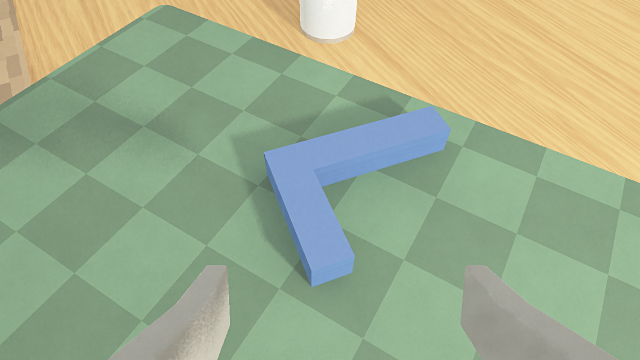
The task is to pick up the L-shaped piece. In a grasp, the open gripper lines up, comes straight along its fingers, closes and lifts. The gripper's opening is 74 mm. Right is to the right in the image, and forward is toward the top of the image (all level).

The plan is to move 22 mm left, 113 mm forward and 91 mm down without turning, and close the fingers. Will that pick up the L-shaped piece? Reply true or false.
true
